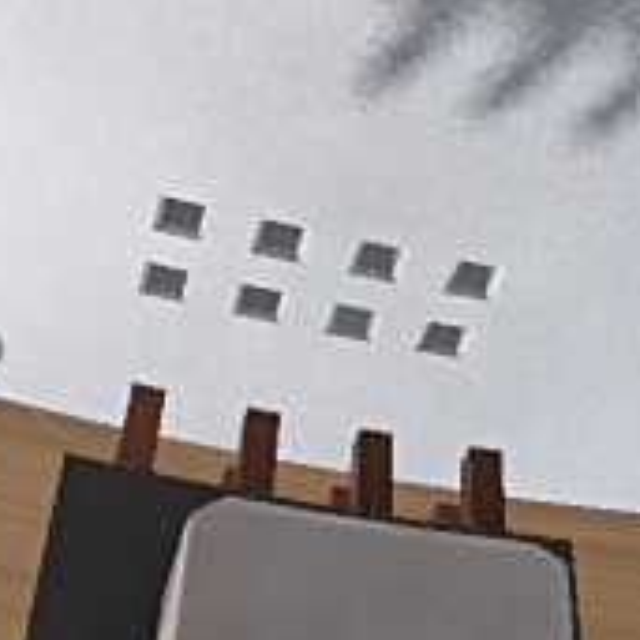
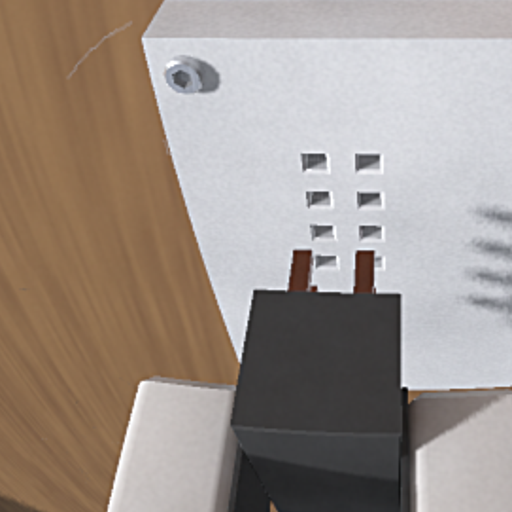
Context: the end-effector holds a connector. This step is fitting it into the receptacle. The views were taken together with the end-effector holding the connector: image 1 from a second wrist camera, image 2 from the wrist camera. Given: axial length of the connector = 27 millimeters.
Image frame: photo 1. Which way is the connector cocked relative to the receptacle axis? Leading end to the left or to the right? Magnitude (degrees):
0 degrees

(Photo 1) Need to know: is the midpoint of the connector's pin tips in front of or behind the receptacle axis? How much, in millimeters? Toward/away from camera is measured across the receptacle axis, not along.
0 mm

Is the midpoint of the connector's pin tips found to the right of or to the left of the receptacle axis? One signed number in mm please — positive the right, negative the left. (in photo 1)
0

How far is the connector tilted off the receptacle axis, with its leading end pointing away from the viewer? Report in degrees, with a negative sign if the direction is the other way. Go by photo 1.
0

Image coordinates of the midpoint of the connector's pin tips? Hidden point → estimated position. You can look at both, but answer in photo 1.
[304, 459]

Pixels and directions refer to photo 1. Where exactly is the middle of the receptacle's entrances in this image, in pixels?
[318, 283]

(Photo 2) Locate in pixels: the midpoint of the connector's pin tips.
[340, 307]

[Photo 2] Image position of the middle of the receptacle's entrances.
[346, 218]

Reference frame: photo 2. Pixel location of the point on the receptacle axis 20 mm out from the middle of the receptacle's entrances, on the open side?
[338, 321]

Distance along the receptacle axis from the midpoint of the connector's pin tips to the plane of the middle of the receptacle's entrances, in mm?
17 mm

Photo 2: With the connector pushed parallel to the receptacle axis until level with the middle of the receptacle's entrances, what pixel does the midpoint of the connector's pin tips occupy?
[346, 218]

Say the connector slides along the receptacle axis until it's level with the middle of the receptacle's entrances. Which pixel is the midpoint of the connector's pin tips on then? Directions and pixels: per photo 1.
[318, 283]
